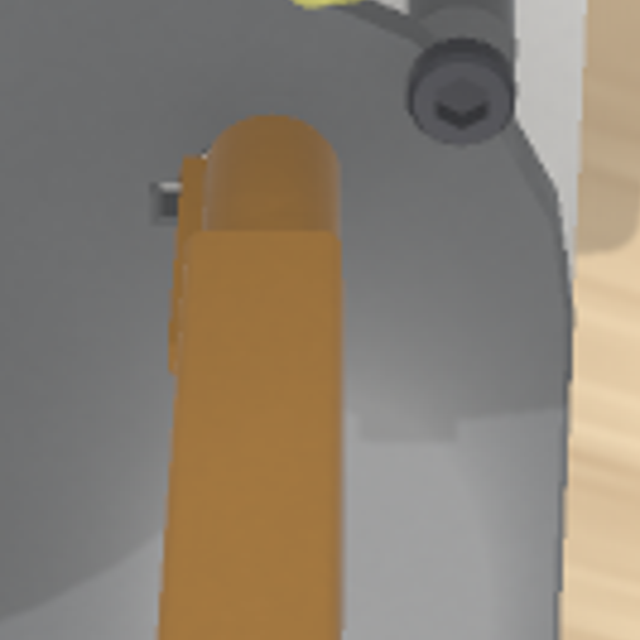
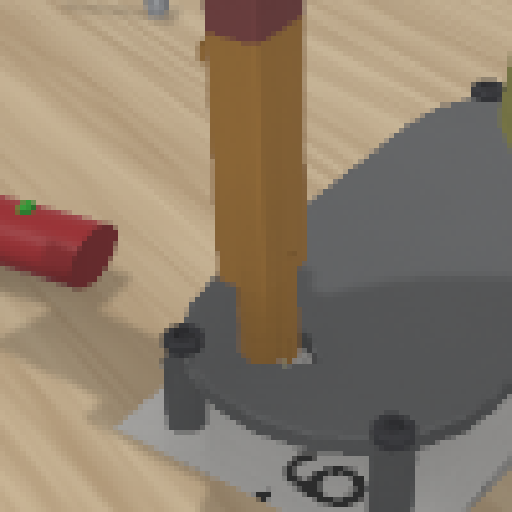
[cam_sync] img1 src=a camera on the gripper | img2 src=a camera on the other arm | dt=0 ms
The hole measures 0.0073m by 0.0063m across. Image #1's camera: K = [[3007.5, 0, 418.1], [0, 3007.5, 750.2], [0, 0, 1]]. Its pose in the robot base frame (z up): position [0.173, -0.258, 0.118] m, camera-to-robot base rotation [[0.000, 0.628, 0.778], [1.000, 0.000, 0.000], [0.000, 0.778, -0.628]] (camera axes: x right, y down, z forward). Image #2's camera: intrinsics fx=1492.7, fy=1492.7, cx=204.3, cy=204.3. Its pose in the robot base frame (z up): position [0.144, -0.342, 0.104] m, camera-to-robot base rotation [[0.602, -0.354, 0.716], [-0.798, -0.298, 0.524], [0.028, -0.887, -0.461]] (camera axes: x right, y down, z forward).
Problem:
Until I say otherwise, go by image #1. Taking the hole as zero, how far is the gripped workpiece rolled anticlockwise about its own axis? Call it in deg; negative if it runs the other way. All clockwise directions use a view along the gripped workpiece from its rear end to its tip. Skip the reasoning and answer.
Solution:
0
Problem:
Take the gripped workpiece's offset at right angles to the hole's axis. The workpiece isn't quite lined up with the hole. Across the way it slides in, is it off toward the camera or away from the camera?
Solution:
toward
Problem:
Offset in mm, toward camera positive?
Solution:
2.4 mm
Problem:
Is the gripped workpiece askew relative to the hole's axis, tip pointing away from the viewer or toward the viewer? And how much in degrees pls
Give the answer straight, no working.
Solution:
away, 1°
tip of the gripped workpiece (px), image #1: x=272, y=169
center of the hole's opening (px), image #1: x=248, y=204
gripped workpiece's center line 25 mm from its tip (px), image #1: x=258, y=530
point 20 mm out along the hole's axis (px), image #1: x=229, y=489
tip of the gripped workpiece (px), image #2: x=265, y=348
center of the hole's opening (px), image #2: x=285, y=345
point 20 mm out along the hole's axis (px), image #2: x=285, y=194
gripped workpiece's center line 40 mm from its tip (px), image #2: x=254, y=23
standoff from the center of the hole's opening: 0.5 mm
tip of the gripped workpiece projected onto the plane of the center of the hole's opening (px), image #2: x=265, y=352
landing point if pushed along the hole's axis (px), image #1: x=272, y=162
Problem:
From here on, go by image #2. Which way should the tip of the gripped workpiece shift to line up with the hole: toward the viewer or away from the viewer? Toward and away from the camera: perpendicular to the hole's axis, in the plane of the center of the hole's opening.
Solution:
away
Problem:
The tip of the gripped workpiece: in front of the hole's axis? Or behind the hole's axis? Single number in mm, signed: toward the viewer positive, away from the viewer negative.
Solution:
+1.2
